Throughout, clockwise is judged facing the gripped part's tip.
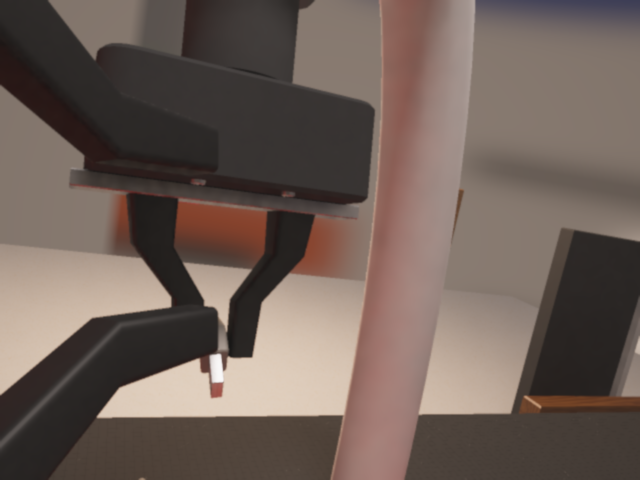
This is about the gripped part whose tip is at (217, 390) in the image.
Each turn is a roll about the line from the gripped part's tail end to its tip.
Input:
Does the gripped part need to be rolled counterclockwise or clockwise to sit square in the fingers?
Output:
clockwise

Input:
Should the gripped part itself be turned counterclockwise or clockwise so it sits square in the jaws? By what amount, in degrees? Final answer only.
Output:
clockwise, 12°

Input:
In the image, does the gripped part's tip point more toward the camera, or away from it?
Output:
toward
